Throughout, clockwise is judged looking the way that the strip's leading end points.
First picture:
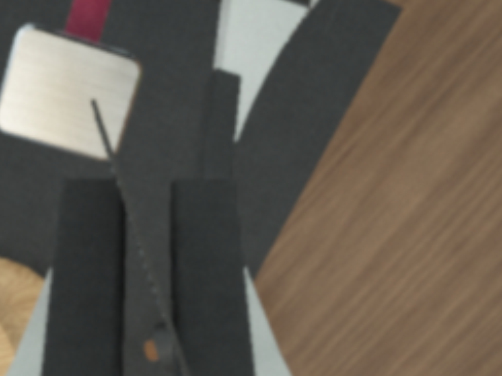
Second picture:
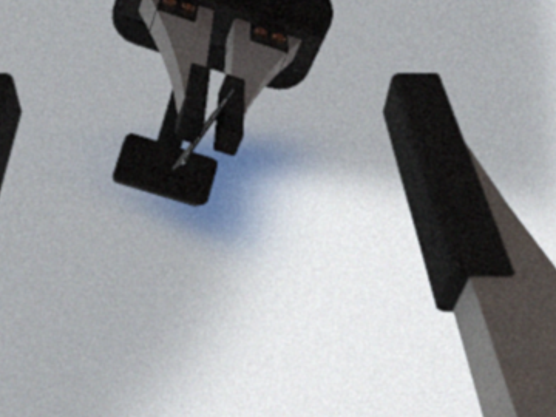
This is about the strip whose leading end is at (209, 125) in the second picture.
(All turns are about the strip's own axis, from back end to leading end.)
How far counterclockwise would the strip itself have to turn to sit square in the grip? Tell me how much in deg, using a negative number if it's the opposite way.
-19

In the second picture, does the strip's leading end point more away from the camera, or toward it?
toward
